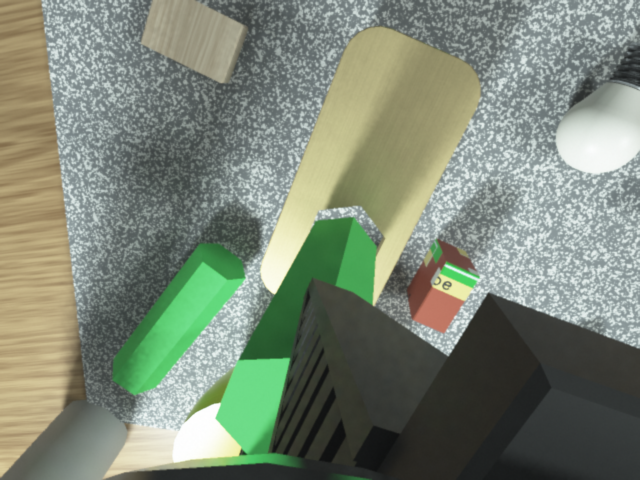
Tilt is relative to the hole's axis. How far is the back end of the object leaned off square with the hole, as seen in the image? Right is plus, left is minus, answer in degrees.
-3°
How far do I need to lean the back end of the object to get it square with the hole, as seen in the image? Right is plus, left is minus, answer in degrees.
3°
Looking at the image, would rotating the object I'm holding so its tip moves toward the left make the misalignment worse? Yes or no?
No
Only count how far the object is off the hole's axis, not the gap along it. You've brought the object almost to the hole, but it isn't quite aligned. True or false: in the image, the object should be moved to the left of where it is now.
False
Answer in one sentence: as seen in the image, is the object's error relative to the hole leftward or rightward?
Its error is leftward.
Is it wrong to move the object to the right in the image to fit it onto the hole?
No
